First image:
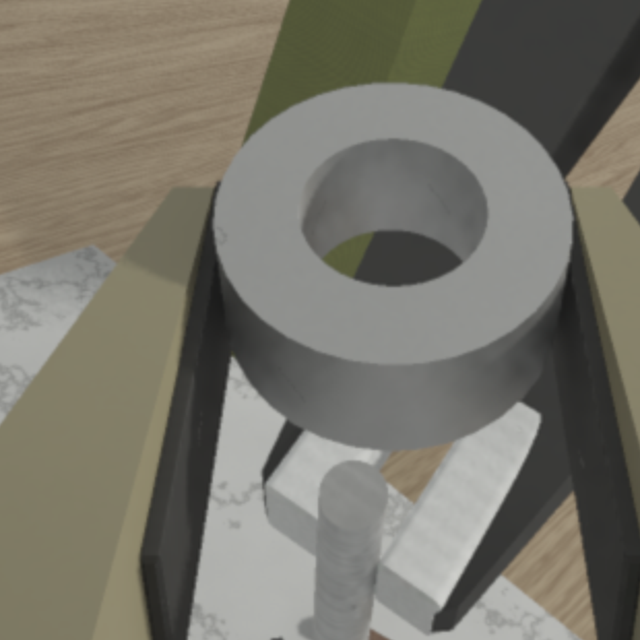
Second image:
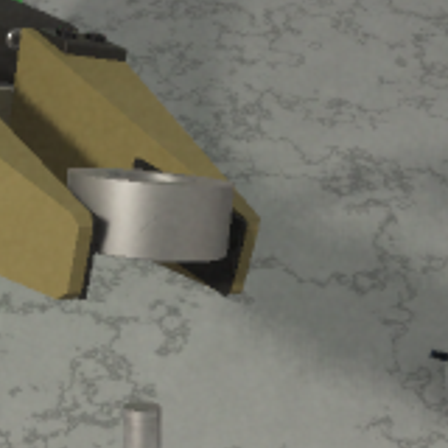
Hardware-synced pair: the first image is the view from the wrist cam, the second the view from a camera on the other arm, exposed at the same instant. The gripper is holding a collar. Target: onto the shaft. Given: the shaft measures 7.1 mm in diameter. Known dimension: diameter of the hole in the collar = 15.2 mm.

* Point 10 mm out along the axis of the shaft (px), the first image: [357, 450]
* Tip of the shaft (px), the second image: [141, 406]
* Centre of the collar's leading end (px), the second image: [145, 247]
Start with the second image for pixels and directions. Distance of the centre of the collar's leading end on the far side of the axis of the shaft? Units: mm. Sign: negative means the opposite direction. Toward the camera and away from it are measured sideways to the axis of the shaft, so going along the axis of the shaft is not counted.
-4.7
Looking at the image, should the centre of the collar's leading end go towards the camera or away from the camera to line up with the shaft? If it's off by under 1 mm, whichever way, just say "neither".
Away
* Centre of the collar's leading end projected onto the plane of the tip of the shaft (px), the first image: [374, 453]
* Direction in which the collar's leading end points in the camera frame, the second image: [-0.08, 0.94, 0.32]
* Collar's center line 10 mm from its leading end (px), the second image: [150, 189]
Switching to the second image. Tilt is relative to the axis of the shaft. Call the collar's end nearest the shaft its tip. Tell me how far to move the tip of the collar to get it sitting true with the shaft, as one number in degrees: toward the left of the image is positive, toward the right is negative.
-5°
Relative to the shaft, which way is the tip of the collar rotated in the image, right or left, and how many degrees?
Left, 5 degrees
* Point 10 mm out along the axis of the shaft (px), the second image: [141, 354]
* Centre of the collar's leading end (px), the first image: [391, 299]
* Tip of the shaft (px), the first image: [353, 494]
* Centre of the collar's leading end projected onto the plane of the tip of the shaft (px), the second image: [145, 413]
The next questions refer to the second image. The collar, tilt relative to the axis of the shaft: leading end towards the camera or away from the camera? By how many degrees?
Away, 2 degrees
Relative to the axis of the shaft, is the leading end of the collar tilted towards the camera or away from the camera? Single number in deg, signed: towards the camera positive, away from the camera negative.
-2
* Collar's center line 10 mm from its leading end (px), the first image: [393, 225]
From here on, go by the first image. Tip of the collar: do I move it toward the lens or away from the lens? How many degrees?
Away from the lens, 4°
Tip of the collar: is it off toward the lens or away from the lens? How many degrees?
Toward the lens, 4°
